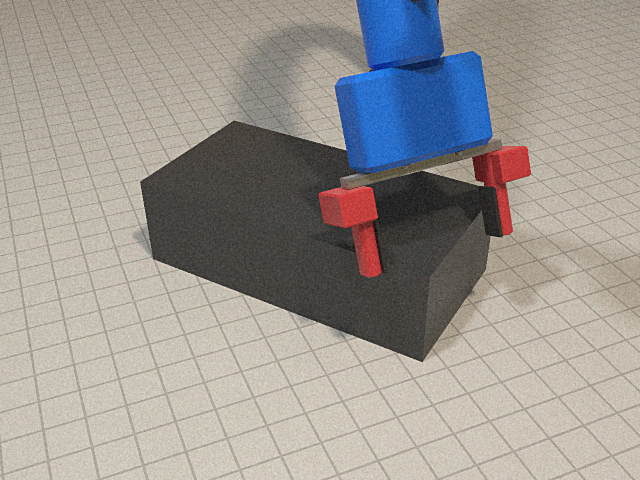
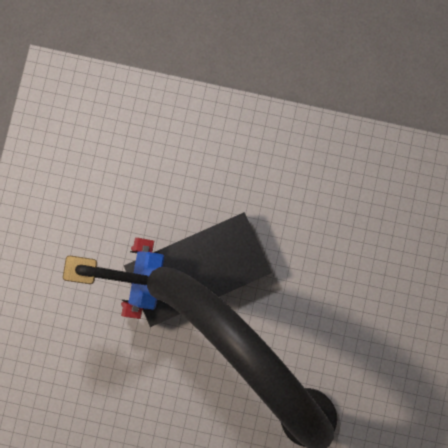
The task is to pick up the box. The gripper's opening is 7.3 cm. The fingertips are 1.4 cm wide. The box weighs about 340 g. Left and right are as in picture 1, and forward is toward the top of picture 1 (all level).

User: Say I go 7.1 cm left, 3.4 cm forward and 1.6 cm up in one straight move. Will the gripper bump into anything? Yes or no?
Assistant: No
